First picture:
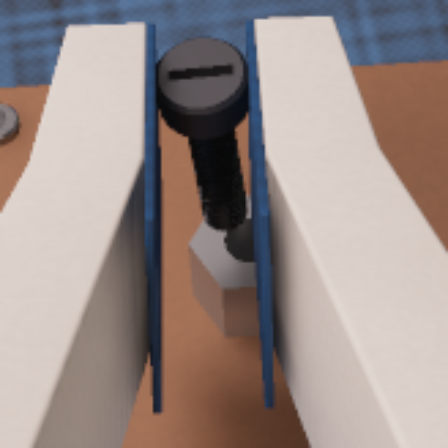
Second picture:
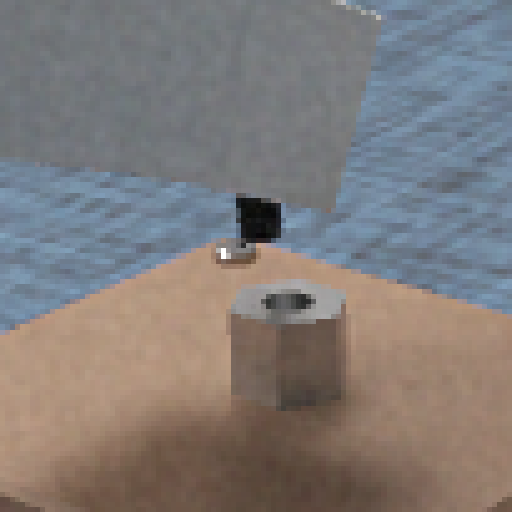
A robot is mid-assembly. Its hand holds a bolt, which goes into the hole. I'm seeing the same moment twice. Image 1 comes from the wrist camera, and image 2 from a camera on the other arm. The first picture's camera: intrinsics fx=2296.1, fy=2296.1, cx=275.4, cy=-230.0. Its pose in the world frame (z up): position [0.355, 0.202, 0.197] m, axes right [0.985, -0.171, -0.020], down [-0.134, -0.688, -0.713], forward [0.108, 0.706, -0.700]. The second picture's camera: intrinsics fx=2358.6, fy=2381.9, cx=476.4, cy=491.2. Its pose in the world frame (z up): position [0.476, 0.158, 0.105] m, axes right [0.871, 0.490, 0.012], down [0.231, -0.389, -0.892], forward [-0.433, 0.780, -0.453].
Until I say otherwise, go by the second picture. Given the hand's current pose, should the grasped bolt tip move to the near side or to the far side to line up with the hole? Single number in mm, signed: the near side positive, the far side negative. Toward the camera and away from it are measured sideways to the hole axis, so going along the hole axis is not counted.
1
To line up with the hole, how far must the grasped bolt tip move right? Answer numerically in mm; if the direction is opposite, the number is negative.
2
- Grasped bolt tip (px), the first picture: (225, 212)
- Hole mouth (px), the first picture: (250, 240)
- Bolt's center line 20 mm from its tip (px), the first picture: (200, 74)
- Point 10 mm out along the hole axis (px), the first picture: (247, 172)
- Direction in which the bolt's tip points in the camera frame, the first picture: [0.08, 0.69, 0.72]
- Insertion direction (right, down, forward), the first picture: [0.02, 0.71, 0.70]
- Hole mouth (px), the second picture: (288, 302)
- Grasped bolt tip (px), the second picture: (261, 236)
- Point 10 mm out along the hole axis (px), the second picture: (285, 191)
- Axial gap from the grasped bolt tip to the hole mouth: 6 mm
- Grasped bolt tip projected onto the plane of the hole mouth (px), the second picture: (263, 300)
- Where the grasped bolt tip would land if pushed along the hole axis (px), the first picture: (228, 251)
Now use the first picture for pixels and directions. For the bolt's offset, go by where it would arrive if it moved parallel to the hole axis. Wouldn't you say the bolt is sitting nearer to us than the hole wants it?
Yes
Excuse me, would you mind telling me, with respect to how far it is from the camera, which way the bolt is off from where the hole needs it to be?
Too near the camera
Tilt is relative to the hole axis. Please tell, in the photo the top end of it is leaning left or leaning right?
left
